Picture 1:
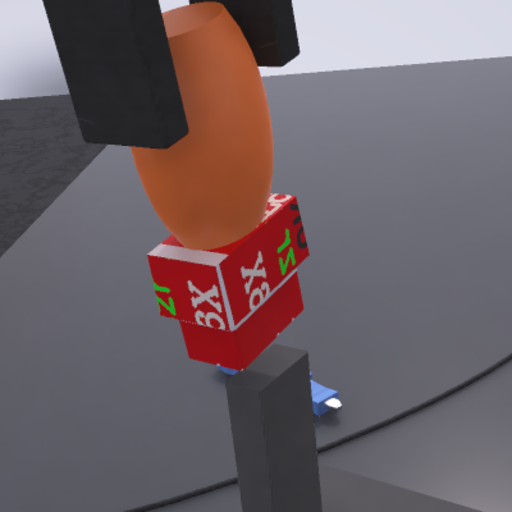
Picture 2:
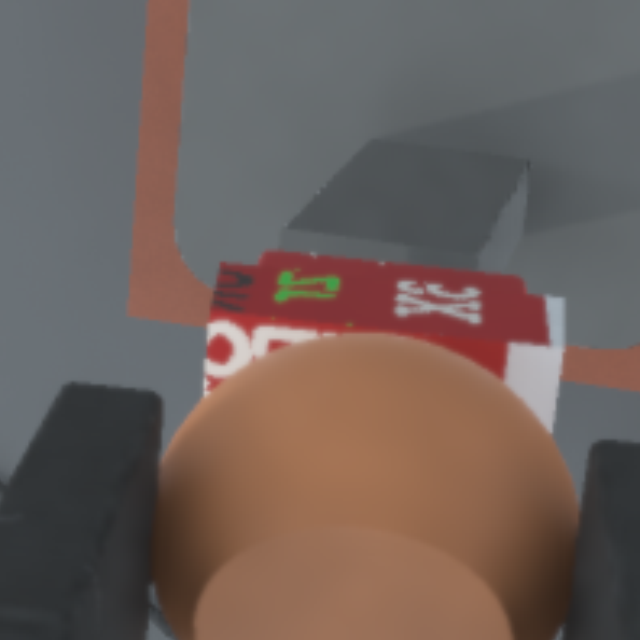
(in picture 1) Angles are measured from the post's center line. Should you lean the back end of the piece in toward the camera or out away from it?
away

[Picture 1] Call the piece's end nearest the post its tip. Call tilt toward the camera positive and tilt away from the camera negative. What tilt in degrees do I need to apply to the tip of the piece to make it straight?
+6°

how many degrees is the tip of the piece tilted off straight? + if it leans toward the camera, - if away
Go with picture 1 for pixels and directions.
-6°

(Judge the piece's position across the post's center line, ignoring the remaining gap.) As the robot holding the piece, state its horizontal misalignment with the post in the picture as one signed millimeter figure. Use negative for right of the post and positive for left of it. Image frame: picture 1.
+4 mm

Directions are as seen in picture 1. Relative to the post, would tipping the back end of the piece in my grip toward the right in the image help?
Yes

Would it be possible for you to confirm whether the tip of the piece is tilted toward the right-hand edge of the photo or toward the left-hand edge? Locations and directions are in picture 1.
It is tilted toward the right-hand edge.

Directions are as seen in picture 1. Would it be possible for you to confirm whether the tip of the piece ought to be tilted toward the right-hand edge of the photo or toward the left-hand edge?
It ought to be tilted toward the left-hand edge.

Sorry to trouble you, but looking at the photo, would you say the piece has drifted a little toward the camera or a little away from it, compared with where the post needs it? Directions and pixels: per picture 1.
toward

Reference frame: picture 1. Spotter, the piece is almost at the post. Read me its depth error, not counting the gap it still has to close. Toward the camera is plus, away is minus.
+1 mm
